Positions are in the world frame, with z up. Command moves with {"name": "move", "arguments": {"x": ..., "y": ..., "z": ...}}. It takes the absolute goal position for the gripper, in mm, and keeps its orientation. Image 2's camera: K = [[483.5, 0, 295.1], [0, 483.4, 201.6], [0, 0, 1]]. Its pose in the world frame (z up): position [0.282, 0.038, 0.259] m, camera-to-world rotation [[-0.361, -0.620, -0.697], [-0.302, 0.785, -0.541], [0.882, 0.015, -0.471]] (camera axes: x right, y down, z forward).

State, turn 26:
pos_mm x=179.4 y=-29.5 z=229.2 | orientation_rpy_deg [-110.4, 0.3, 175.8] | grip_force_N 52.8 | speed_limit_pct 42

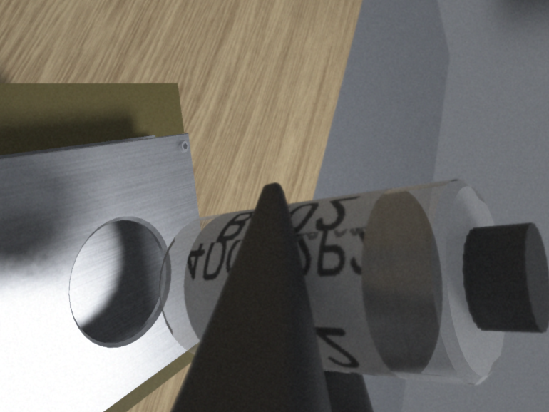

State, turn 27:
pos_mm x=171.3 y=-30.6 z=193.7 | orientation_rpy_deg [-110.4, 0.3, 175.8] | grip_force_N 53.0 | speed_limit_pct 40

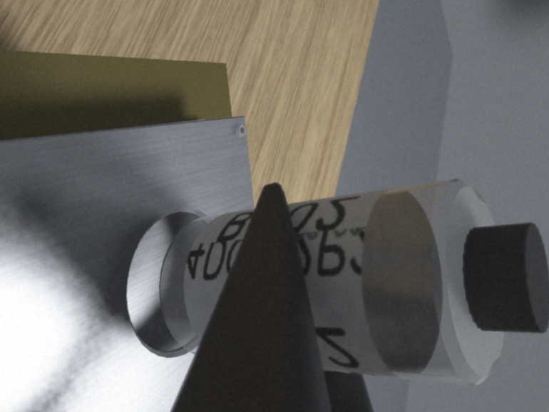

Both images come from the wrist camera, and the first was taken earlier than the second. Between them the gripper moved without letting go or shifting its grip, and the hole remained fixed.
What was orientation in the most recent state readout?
[-110.4, 0.3, 175.8]

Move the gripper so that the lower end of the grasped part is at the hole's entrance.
{"name": "move", "arguments": {"x": 169.8, "y": -31.4, "z": 180.3}}

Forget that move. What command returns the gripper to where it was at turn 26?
{"name": "move", "arguments": {"x": 179.4, "y": -29.5, "z": 229.2}}

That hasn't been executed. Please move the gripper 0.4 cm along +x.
{"name": "move", "arguments": {"x": 175.3, "y": -30.6, "z": 193.7}}
